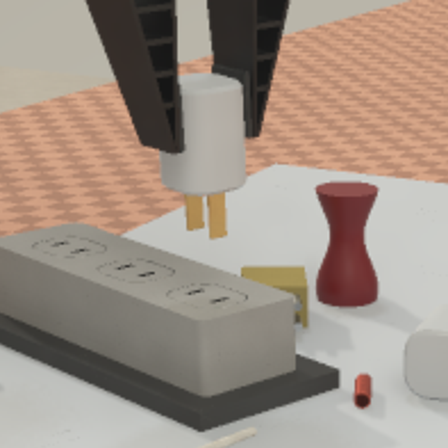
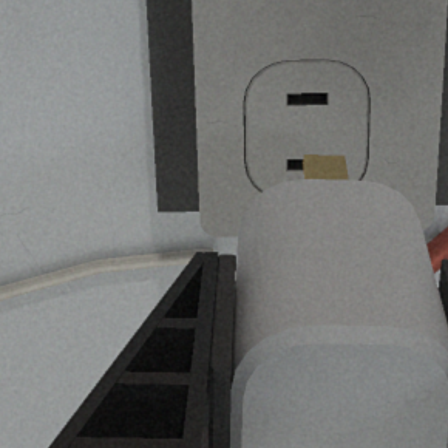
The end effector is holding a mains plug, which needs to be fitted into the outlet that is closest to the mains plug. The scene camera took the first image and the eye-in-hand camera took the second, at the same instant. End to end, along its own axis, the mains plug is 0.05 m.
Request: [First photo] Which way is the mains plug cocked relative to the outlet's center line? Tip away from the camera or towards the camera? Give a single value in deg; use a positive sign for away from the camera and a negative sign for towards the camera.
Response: 1
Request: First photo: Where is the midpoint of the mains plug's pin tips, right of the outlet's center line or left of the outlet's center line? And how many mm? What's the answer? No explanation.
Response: right, 0.8 mm
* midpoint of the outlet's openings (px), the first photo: (207, 296)
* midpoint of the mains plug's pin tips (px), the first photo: (206, 233)
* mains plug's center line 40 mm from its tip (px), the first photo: (199, 111)
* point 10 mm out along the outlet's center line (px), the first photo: (206, 267)
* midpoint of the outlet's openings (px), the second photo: (307, 132)
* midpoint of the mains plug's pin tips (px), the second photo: (321, 194)
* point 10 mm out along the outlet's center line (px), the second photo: (310, 159)
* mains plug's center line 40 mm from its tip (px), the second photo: (339, 368)
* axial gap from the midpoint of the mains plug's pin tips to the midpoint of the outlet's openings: 21.4 mm
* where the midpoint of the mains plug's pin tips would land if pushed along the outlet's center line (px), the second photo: (312, 132)
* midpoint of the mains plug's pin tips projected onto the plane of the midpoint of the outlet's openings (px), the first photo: (209, 295)
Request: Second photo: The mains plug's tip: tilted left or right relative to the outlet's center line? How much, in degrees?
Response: right, 2°
